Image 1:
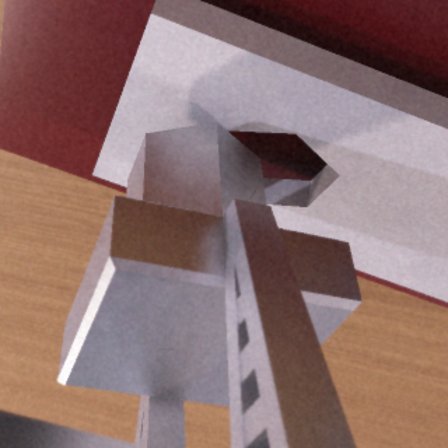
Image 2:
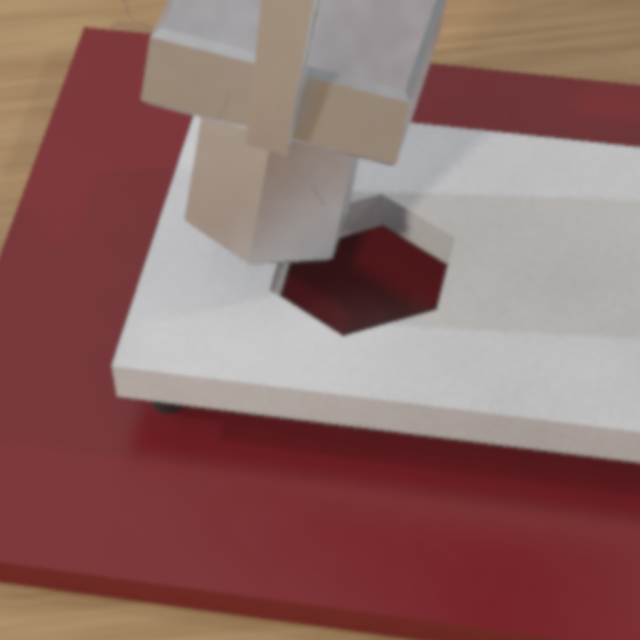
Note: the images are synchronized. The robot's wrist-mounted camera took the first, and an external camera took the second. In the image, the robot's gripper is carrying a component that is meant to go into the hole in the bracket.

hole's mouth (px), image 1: [265, 171]
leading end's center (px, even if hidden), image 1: [193, 164]
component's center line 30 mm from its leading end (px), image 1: [197, 308]
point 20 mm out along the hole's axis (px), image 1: [247, 264]
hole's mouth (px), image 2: [362, 263]
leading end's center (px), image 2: [265, 221]
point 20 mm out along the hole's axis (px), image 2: [356, 164]
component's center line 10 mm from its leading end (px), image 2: [276, 163]
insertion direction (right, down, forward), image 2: [0.06, 0.60, 0.80]
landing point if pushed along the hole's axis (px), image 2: [268, 246]
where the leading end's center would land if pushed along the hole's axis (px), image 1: [199, 142]

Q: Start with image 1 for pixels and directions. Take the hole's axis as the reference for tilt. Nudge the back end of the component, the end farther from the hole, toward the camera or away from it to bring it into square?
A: Away from it

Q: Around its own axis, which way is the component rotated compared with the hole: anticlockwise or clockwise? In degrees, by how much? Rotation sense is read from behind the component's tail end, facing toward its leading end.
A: 0°

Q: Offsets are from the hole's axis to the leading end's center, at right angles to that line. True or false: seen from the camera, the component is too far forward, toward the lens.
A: True

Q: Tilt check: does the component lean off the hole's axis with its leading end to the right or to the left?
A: left

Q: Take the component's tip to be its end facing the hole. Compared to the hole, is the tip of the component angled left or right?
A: Left.
